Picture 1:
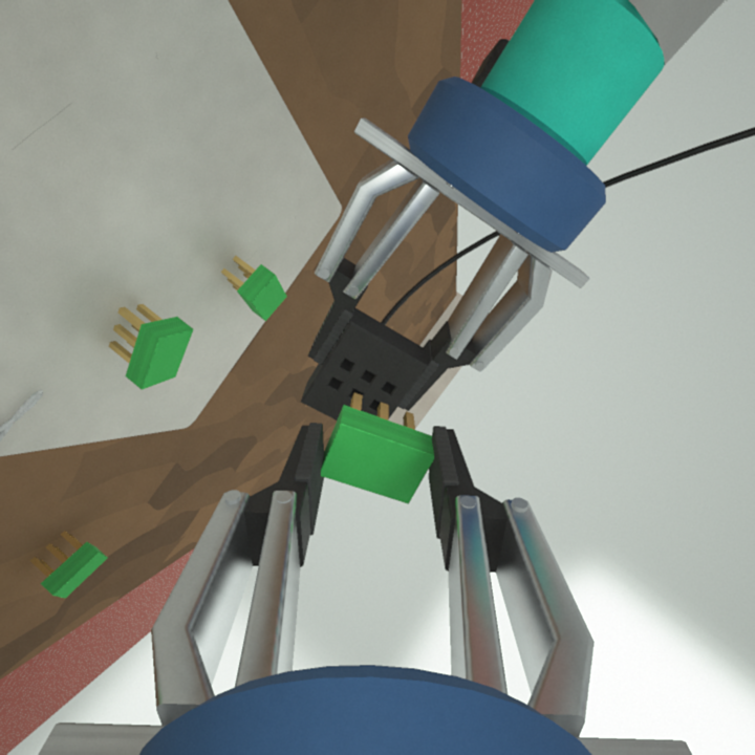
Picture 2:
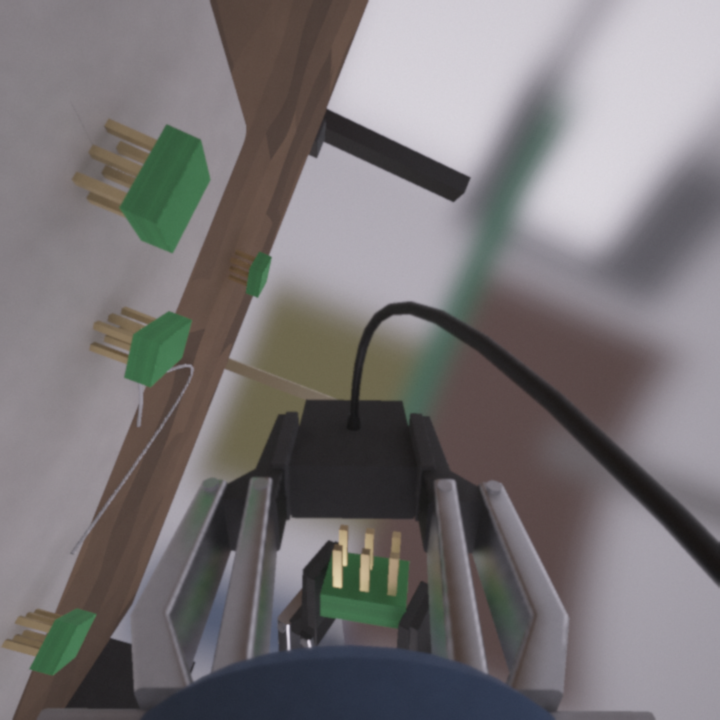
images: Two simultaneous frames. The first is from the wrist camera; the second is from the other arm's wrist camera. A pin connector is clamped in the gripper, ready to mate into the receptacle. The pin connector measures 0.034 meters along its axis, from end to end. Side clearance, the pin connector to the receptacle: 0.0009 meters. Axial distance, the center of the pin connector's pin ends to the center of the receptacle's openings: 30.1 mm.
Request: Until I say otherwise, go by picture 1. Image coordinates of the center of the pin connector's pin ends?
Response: (377, 417)

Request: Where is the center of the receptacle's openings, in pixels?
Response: (361, 386)

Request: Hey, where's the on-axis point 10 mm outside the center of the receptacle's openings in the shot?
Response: (360, 396)

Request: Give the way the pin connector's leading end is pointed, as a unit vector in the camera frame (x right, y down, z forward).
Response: [0.01, -0.45, 0.89]

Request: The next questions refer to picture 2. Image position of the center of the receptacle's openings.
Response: (353, 476)

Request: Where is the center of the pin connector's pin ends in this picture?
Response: (368, 541)

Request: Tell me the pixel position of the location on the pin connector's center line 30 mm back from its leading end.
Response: (366, 592)

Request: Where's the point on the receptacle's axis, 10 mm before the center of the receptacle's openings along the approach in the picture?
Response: (352, 495)

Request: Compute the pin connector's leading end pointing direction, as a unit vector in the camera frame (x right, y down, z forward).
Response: [0.02, -0.94, -0.35]

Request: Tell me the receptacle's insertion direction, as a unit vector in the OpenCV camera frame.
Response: [0.02, -0.94, -0.35]

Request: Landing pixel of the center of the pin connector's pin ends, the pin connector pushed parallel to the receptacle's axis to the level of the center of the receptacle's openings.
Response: (369, 483)

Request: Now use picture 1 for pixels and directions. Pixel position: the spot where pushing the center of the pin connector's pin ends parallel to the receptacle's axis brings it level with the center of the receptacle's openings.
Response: (378, 385)

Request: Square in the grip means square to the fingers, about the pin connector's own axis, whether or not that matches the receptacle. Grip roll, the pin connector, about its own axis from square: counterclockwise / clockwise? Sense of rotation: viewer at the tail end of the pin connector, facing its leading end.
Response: clockwise

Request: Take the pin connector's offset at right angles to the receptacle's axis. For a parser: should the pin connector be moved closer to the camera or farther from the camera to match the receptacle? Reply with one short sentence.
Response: It should be moved farther from the camera.

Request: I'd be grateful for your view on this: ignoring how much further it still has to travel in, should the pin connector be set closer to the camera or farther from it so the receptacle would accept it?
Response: farther

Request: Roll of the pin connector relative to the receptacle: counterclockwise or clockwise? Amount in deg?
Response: counterclockwise, 10 deg

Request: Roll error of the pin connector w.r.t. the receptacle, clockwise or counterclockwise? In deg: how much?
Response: counterclockwise, 10 deg

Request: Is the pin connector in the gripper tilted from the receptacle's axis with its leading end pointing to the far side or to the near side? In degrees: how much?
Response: 0 deg

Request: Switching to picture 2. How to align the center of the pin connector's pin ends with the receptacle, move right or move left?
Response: left

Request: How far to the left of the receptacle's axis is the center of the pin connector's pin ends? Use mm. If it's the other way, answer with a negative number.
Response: -7.0

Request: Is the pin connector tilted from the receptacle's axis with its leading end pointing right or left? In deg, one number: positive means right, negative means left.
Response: 0
